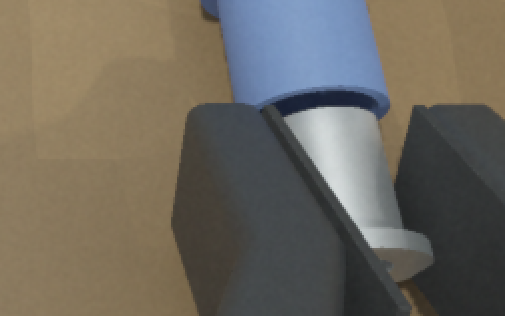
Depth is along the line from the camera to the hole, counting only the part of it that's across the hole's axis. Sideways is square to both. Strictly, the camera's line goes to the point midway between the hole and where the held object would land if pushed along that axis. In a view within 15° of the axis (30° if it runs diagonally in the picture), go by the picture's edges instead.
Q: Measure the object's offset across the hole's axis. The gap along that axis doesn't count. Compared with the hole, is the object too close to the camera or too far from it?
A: Too far

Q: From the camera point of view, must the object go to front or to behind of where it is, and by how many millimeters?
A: To front, 1.3 mm
